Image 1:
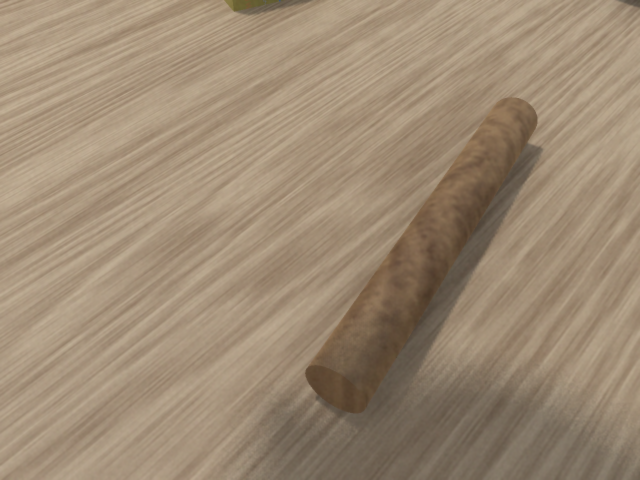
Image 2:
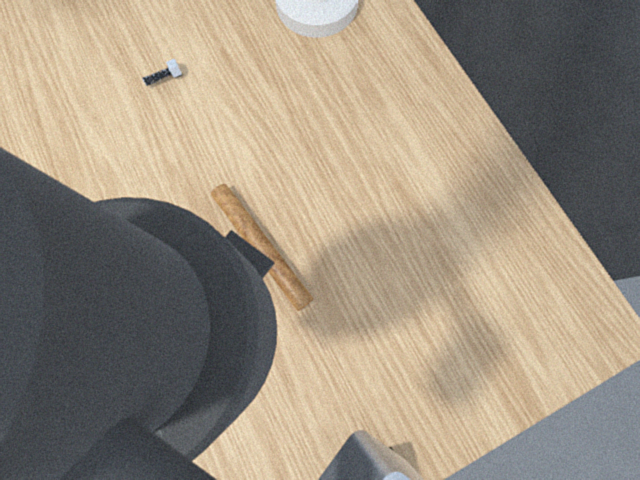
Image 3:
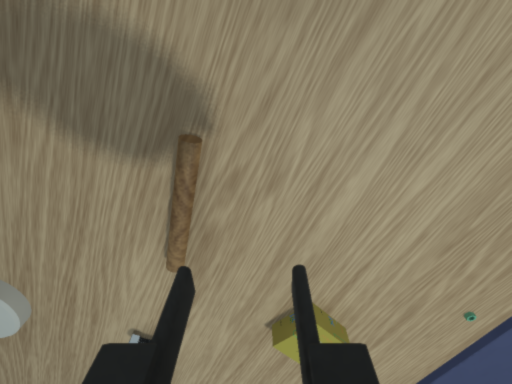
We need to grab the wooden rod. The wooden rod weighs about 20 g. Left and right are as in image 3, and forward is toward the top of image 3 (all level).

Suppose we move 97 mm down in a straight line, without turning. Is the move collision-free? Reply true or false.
true
